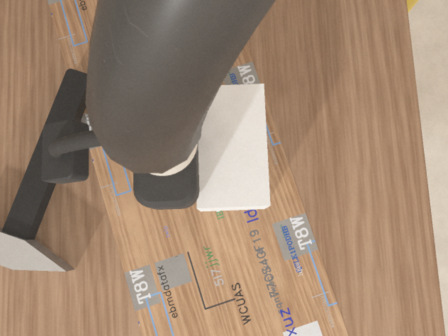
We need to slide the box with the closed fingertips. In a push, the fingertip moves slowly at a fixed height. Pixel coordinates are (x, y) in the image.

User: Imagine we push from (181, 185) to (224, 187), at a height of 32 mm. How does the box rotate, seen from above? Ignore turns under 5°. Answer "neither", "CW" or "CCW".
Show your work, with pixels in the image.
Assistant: In the image, it goes mostly right.
The center of mass is at (230, 150).
The push's line passes below the center of mass.
Pushing right, below the center of mass, turns it counterclockwise.
Answer: CCW
